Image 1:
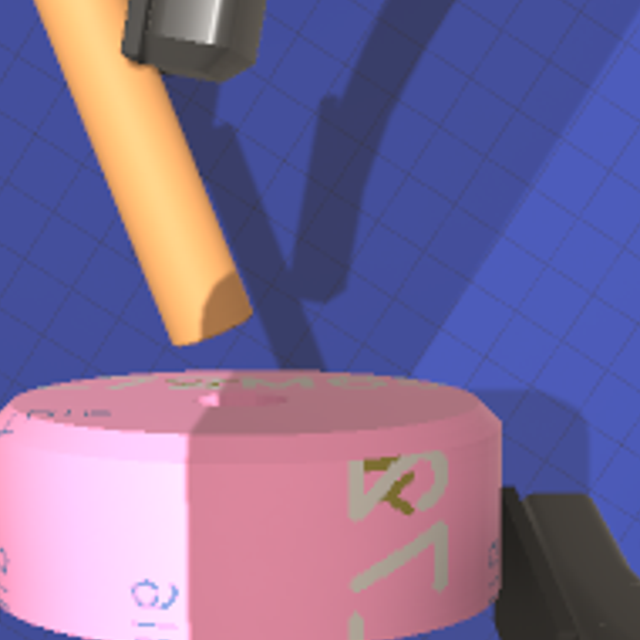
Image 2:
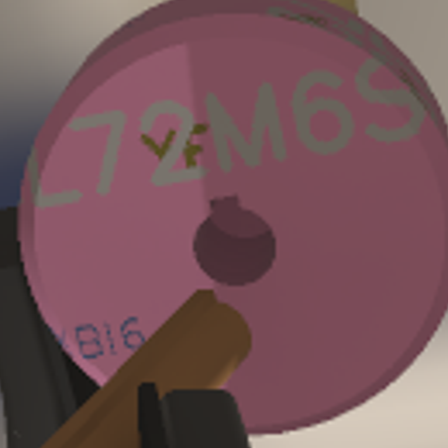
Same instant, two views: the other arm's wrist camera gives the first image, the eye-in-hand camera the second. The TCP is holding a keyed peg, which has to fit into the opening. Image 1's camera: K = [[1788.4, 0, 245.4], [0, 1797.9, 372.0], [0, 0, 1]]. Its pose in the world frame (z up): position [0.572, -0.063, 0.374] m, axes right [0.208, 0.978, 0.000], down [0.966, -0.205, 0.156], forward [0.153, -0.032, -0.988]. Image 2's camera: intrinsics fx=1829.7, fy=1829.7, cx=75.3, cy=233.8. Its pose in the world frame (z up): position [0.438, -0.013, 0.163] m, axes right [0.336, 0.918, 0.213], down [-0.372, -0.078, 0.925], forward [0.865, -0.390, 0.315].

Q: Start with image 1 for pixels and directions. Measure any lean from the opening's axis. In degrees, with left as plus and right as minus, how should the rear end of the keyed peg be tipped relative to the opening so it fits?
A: -21°
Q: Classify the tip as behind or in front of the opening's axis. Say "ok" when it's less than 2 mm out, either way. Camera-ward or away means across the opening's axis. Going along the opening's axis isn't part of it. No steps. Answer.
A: In front
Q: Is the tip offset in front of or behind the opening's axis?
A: In front
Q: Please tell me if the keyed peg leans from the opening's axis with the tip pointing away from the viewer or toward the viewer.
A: Away
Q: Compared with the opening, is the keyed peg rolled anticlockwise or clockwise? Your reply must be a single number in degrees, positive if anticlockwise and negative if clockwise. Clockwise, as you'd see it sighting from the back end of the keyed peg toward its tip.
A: 2
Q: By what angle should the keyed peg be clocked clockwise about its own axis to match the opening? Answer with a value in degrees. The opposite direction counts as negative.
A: 2
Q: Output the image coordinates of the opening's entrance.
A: (241, 399)
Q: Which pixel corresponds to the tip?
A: (213, 330)
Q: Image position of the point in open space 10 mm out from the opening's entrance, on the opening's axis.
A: (241, 282)
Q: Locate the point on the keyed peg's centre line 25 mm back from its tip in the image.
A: (97, 39)
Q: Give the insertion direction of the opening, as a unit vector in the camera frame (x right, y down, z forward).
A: [0.00, 0.99, 0.12]
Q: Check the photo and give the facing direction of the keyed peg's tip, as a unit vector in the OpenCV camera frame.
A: [0.36, 0.91, 0.18]
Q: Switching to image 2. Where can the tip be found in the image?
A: (218, 332)
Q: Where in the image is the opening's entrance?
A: (234, 247)
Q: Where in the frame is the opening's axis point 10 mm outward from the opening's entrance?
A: (227, 281)
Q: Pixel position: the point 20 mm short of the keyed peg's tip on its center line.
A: (123, 435)
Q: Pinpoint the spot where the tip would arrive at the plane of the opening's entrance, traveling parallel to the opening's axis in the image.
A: (223, 307)
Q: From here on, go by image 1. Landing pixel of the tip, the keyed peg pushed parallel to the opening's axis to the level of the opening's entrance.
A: (214, 410)
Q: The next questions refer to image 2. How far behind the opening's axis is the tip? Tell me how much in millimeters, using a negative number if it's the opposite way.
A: 6
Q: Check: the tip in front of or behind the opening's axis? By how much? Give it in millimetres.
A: Behind, 6 mm
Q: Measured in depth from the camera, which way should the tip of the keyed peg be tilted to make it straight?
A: Away from the camera
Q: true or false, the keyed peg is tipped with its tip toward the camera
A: true
